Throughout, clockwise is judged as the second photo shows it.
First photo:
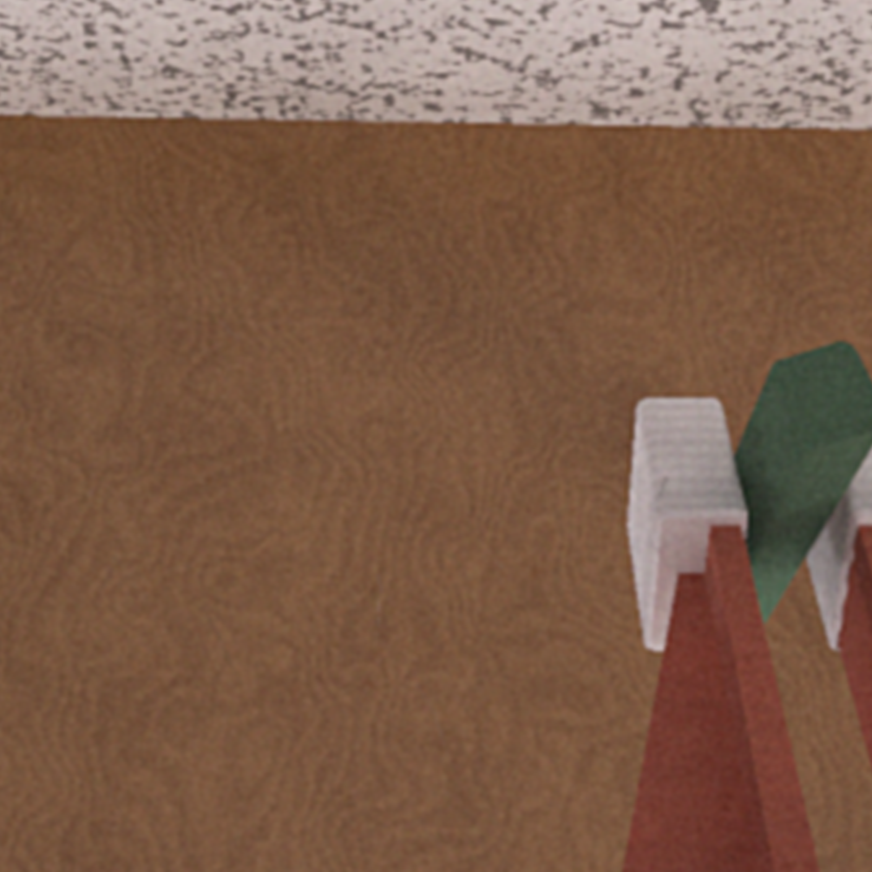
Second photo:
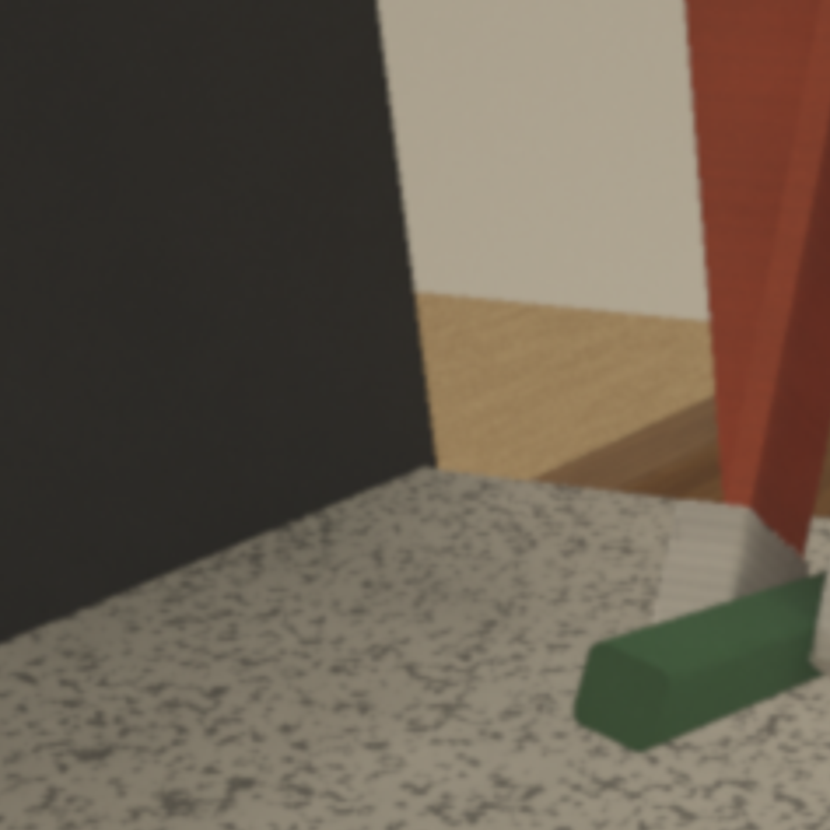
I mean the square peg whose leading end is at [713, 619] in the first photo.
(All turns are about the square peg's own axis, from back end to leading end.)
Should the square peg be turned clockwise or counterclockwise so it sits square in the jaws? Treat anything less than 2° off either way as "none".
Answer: counterclockwise

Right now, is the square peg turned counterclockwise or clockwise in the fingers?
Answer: clockwise
